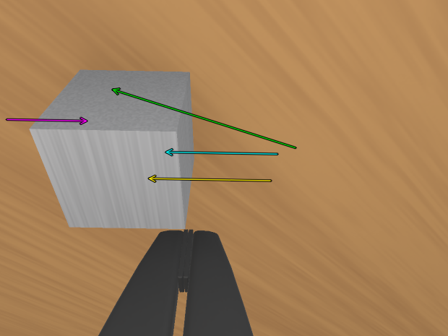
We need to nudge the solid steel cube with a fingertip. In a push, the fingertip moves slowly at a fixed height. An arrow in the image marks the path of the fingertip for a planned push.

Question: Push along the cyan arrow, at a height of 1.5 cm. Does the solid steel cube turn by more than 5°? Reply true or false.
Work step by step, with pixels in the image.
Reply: The push goes from (277, 154) to (166, 152).
In the image, it goes mostly left.
The center of mass is at (131, 147). Projected to the push's height, it's at (129, 151).
The push's line passes through the center of mass.
Pushing left, through the center of mass, slides it with almost no turn.
Answer: false
